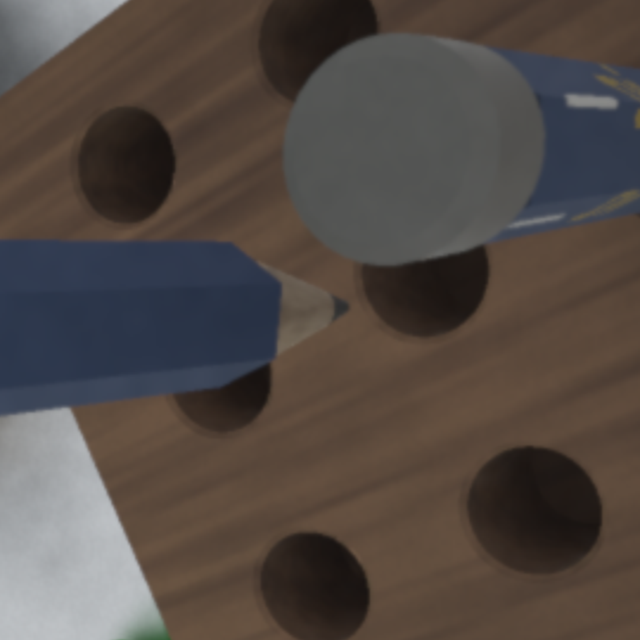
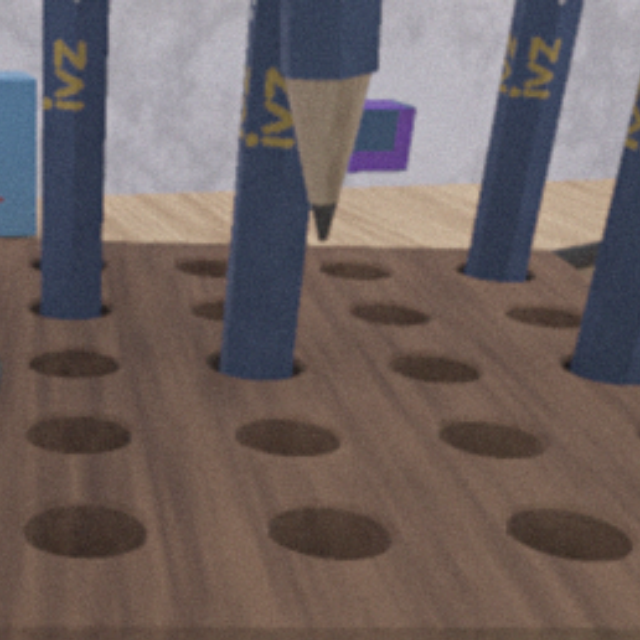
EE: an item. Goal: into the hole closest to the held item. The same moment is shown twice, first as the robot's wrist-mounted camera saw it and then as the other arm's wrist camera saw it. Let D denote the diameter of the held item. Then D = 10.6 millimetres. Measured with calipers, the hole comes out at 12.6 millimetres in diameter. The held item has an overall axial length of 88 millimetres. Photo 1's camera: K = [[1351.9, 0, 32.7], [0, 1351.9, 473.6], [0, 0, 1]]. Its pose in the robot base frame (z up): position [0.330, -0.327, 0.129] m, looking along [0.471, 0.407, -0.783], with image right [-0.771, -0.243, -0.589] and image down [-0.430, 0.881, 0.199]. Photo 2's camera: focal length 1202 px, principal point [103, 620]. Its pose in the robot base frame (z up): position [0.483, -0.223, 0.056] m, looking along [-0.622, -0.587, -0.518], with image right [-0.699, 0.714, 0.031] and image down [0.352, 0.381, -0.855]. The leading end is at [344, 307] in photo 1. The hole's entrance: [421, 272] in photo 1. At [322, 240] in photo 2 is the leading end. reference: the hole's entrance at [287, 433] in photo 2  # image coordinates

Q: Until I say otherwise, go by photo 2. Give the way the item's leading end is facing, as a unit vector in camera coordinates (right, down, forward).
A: [0.07, 0.82, 0.57]
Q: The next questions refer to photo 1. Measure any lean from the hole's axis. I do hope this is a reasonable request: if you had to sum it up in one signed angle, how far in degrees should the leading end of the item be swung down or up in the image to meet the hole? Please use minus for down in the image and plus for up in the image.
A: +5°
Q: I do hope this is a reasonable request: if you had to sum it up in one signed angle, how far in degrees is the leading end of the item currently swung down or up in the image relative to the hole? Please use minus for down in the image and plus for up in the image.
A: -5°
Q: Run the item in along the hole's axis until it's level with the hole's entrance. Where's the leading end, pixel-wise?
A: [440, 283]
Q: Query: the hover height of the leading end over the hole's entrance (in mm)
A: 22.5 mm
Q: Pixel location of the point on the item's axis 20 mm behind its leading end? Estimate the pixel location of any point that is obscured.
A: [205, 316]
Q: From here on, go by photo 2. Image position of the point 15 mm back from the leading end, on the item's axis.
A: [327, 96]
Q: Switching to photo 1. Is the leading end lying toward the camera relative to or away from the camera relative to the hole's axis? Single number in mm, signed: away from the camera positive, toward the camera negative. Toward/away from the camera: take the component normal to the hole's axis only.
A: -1.6
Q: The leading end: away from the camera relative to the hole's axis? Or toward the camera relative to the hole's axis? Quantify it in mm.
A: toward, 1.6 mm
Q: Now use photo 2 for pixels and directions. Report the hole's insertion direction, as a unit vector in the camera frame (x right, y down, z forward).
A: [-0.03, 0.85, 0.52]
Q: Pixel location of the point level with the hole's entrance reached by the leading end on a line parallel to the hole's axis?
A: [299, 429]
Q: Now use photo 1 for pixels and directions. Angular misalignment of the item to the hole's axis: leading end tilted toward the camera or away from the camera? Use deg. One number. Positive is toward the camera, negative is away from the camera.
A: 4
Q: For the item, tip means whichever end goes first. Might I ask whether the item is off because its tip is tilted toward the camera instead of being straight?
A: Yes
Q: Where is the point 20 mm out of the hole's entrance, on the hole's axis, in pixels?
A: [334, 292]
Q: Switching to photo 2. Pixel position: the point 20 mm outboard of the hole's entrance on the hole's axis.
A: [307, 265]
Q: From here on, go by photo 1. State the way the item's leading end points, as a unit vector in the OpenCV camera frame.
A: [0.66, -0.12, 0.74]
